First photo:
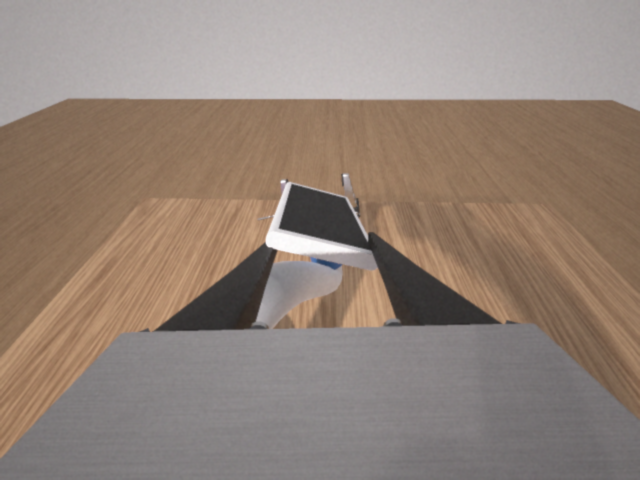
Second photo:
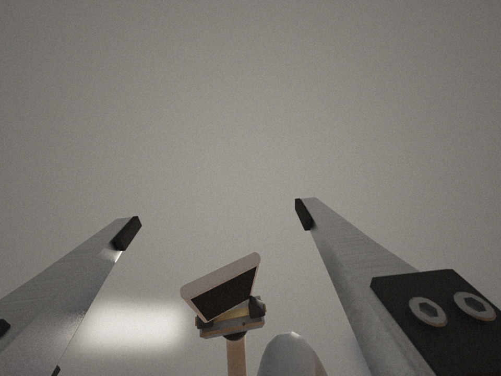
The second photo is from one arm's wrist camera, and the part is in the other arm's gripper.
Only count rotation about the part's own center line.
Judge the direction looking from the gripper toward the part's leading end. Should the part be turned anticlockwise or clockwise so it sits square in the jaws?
Anticlockwise
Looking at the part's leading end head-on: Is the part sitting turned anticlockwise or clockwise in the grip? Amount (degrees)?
17° anticlockwise
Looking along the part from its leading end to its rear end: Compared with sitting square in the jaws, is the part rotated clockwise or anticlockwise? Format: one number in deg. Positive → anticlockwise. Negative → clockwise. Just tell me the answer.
17
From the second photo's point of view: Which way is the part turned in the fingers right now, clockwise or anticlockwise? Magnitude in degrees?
17° anticlockwise
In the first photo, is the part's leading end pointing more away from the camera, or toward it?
Away
